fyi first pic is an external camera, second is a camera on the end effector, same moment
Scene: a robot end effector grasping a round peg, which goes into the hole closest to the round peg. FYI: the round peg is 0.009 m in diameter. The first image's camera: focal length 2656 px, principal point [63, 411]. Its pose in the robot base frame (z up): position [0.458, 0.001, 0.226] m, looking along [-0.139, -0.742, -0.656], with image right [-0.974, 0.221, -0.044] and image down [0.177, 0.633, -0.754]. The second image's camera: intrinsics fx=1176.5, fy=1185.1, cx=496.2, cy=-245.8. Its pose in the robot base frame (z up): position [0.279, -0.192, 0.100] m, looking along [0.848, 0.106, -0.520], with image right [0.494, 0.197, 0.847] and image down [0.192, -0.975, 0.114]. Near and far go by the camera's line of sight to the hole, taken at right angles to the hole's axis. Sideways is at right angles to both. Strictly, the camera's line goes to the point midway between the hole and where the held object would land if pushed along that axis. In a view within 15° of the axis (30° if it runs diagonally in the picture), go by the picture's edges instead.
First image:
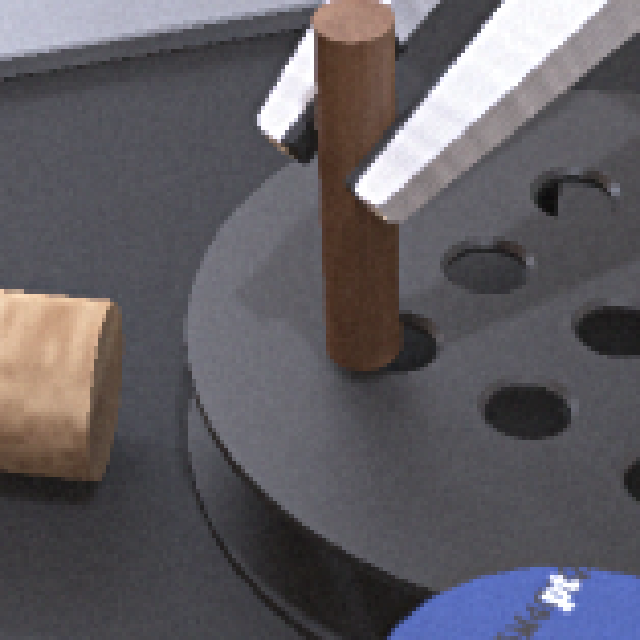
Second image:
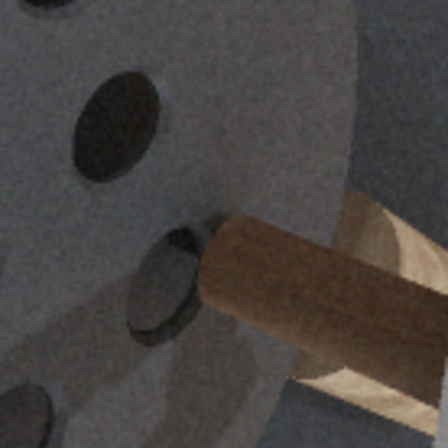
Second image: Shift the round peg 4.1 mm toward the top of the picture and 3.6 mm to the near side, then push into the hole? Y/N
No. That move goes the wrong way. Swing the round peg's rear end 3 degrees to the near side, pivoting on its leading end. Shift the round peg 4.1 mm toward the bottom of the picture and 3.6 mm to the near side. Then guide it straight in.
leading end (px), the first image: [363, 345]
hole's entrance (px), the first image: [396, 341]
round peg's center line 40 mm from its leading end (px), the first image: [355, 72]
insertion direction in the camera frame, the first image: [0.04, 0.75, 0.66]
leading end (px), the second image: [228, 259]
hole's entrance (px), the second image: [173, 283]
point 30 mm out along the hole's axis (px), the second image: [418, 405]
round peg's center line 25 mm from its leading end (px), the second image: [436, 348]
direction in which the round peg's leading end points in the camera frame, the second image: [-0.87, -0.12, 0.47]
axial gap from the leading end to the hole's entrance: 2.2 mm
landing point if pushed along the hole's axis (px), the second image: [212, 252]
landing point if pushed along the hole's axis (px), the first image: [362, 359]
